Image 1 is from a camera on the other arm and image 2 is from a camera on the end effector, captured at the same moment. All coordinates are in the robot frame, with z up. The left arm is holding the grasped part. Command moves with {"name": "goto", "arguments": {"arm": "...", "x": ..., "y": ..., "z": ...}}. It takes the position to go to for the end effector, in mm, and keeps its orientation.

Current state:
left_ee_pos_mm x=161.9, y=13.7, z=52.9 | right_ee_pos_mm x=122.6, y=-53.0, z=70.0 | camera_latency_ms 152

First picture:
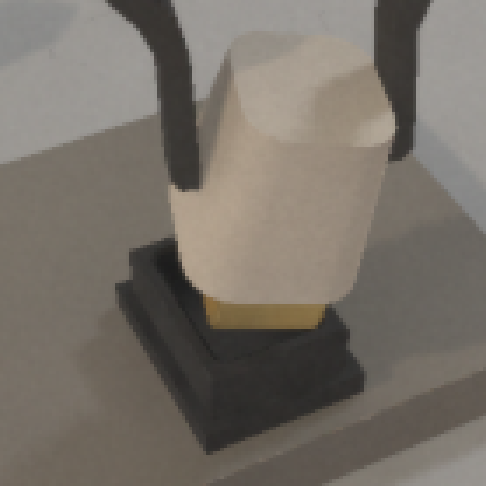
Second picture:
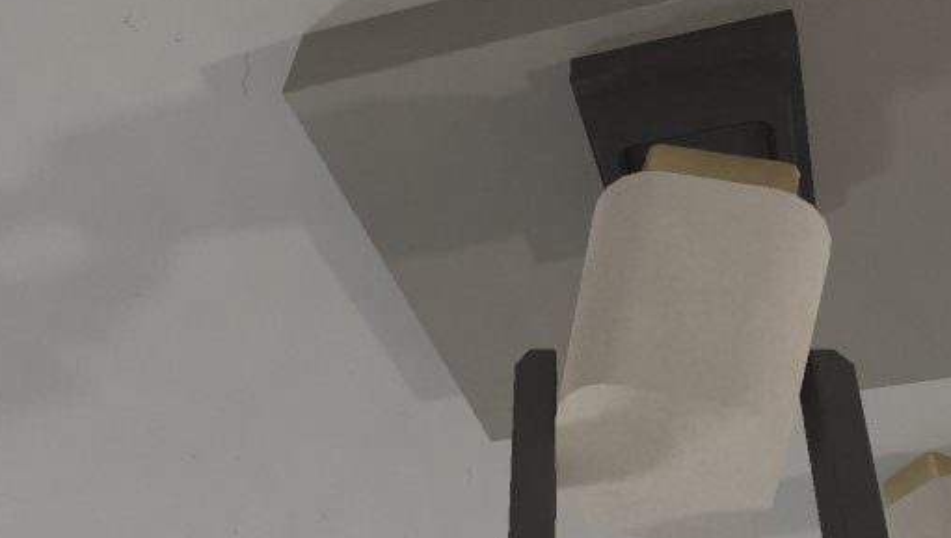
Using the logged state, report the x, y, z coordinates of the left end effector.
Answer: x=161.9, y=13.7, z=52.9
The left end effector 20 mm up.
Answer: {"name": "goto", "arguments": {"arm": "left", "x": 161.9, "y": 13.7, "z": 72.9}}
